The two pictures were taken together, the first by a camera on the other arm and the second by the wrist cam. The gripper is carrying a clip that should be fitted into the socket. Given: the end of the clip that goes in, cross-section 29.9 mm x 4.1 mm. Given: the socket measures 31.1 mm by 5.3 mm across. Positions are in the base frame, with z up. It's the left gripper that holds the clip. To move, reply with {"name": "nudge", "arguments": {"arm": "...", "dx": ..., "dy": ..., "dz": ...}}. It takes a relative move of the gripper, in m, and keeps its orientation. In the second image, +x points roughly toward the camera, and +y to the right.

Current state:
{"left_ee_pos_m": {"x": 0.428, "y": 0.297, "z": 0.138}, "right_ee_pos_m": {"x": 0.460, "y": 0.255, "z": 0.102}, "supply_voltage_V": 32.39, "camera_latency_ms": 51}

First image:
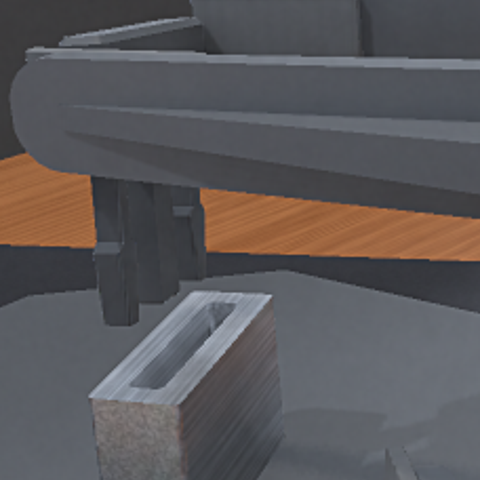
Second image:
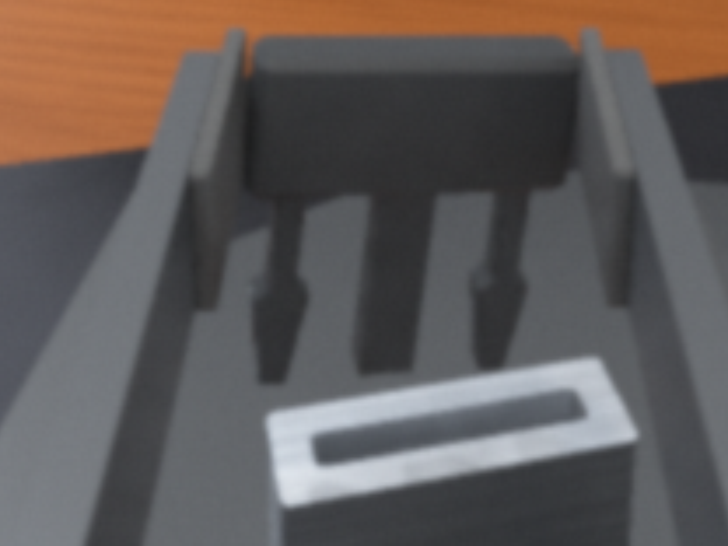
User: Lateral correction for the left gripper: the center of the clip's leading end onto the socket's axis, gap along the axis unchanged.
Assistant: {"name": "nudge", "arguments": {"arm": "left", "dx": -0.003, "dy": 0.007, "dz": 0.000}}
